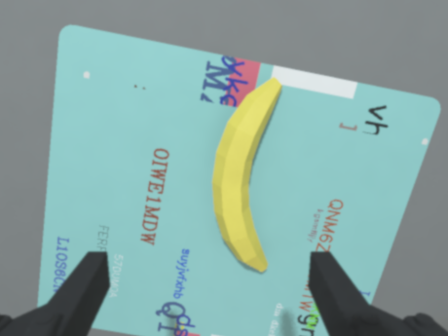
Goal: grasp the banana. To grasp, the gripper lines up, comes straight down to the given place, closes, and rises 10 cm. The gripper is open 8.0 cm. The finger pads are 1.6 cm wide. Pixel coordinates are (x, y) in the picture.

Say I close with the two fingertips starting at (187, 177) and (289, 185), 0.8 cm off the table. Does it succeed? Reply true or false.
true
